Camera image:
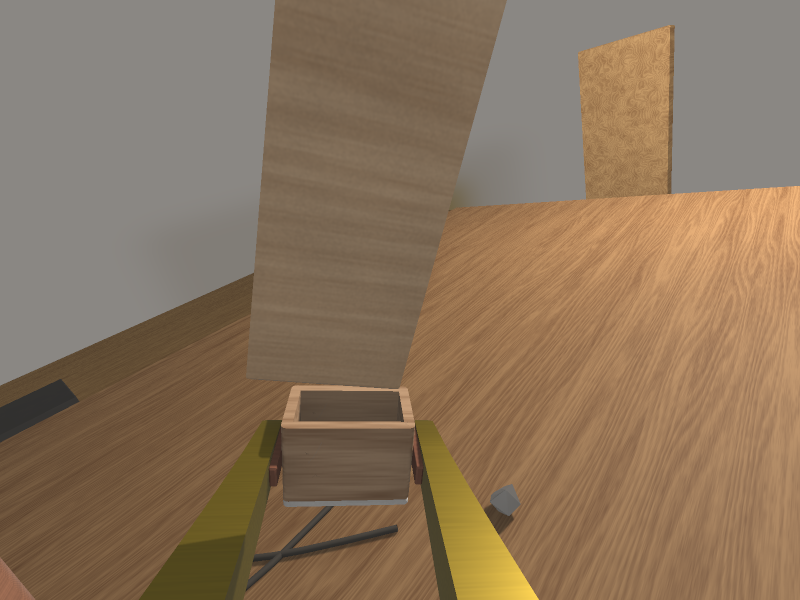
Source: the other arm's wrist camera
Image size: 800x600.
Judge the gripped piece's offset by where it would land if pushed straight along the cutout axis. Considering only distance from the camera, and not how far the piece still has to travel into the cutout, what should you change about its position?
Move it farther from the camera

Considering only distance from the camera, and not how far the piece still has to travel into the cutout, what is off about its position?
It is too close to the camera

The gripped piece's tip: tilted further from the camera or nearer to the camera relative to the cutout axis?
further

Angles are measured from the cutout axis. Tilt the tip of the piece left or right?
Right

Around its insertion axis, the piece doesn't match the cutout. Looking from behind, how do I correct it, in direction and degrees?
Clockwise by 5°

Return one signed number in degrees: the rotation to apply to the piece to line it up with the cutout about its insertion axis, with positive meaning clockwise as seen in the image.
5
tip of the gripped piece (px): (324, 364)
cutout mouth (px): (349, 405)
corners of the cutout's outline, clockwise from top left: (300, 390), (398, 391), (404, 421), (293, 421)
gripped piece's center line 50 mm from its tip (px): (359, 169)
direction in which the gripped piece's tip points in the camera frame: [-0.22, 0.88, 0.42]
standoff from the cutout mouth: 32.1 mm
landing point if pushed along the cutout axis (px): (323, 464)
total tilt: 11 deg
